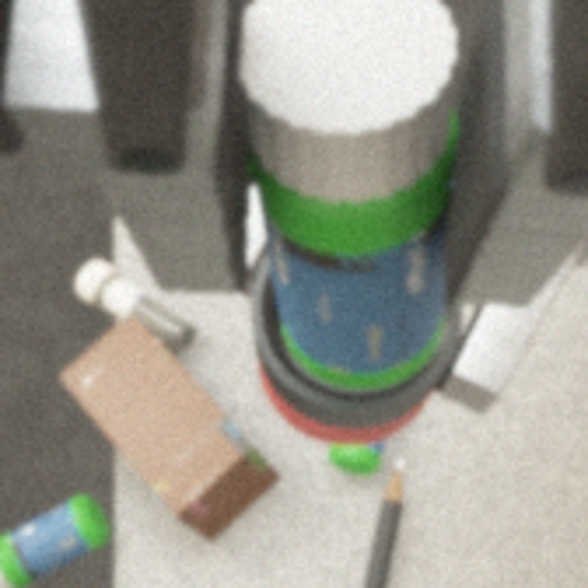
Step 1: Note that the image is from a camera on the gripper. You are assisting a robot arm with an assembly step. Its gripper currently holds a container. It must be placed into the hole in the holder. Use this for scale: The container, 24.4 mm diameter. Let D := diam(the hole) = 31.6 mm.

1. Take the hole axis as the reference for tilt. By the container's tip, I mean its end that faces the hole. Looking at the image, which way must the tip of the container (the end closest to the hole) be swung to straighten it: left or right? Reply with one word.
left
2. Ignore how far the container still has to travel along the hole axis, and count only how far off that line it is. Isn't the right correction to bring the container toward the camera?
No
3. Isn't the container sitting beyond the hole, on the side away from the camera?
No
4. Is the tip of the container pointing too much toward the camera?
Yes
